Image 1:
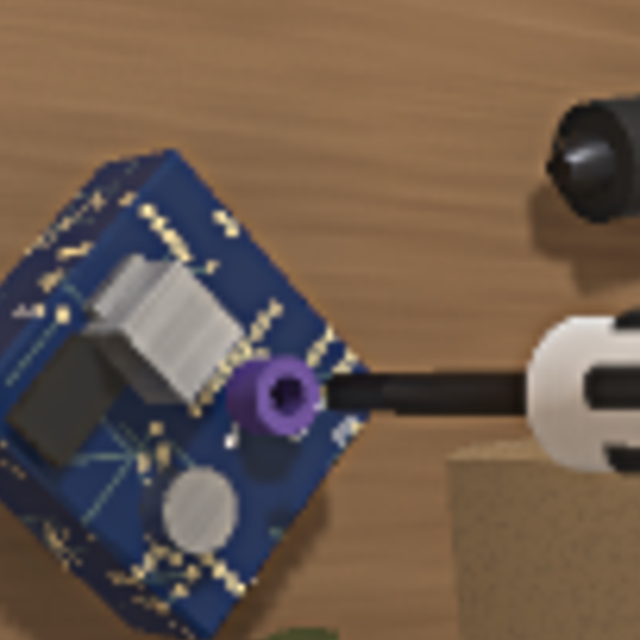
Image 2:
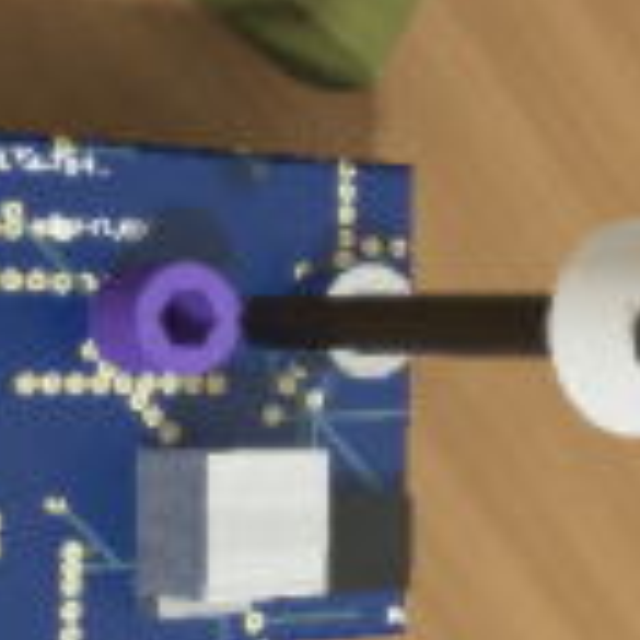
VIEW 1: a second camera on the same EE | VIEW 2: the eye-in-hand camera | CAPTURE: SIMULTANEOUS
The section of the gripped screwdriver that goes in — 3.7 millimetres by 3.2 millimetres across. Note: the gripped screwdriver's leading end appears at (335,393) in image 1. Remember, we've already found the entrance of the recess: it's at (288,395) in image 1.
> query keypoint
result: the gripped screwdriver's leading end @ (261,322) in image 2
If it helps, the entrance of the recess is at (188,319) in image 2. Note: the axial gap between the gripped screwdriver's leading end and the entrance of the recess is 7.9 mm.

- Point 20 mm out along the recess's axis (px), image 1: (416,395)
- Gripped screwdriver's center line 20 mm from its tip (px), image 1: (472,393)
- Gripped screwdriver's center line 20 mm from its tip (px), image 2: (471,324)
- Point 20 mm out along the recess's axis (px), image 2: (385,320)
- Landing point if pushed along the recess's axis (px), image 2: (187,321)
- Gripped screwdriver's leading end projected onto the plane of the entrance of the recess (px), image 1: (287,394)

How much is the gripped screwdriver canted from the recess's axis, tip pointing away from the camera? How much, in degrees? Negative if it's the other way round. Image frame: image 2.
0

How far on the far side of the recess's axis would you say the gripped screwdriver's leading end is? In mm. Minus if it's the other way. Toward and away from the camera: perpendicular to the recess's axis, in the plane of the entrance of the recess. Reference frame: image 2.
0

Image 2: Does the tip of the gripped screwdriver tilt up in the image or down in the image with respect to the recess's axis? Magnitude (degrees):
0°
